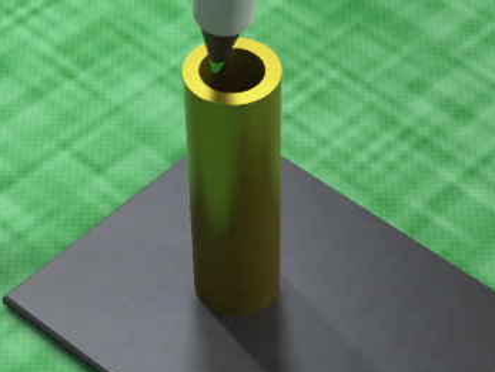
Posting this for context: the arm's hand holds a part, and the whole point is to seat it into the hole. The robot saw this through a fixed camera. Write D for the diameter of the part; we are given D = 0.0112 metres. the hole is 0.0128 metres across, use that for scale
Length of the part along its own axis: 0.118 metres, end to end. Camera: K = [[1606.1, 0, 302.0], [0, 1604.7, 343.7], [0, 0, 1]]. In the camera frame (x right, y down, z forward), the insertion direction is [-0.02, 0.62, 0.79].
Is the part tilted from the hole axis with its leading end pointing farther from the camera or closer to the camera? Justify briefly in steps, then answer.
If it were straight, the part would be seen about 48° from end-on
It's seen about 35° from end-on
Its back end leans 48 - 35 = 13° closer to the camera, so its leading end points farther from the camera
Answer: Farther

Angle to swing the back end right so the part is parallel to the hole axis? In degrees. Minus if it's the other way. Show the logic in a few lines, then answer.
Leading end at [215, 70]
10 mm back along its center line: [219, 39]
If it were straight, that would be at [214, 29]
The difference has a component of 5.0 px right
At about 5.45 px/mm, that's 5.0 / 5.45 = 0.9 mm
Its back end leans asin(0.9 / 10) = 5° that way, so its leading end points left
Answer: -5

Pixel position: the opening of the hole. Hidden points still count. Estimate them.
[232, 70]

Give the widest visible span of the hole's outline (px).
67 px

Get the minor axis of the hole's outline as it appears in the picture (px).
46 px

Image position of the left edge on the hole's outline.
[198, 70]

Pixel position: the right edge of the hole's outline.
[265, 69]

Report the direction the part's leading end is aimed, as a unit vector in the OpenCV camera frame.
[-0.12, 0.42, 0.90]

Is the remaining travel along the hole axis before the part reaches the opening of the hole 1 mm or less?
Yes

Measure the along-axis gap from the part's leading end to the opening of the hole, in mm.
0.3 mm

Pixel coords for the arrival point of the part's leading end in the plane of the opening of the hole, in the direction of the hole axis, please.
[215, 71]

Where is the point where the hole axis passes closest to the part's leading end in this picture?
[232, 69]
